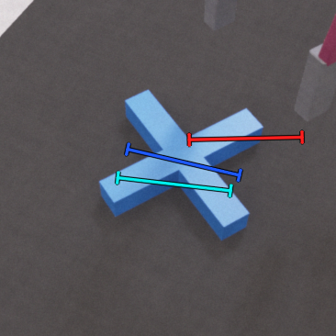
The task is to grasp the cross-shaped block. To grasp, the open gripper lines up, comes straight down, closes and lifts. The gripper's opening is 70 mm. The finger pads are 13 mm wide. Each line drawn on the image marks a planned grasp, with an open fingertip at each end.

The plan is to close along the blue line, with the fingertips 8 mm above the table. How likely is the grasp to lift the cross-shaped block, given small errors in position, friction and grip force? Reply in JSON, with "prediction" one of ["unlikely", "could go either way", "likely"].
{"prediction": "likely"}
